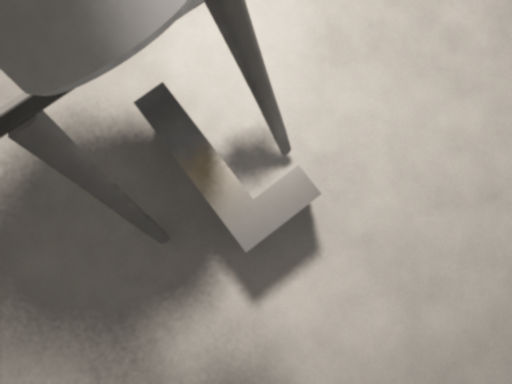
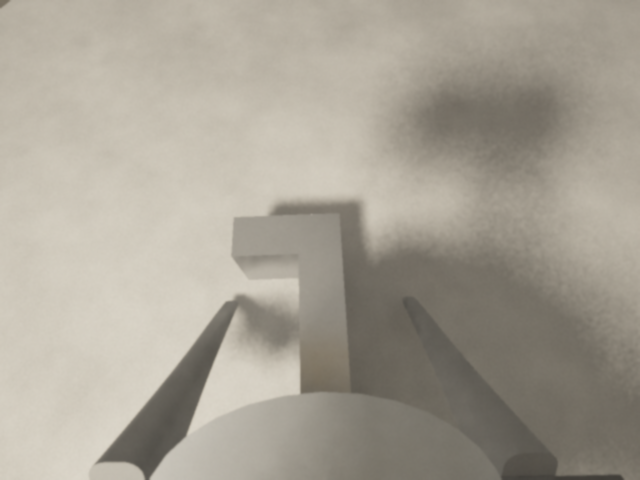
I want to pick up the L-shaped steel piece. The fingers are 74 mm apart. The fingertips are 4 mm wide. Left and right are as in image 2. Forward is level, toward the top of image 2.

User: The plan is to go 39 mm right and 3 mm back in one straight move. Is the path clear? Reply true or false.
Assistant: false
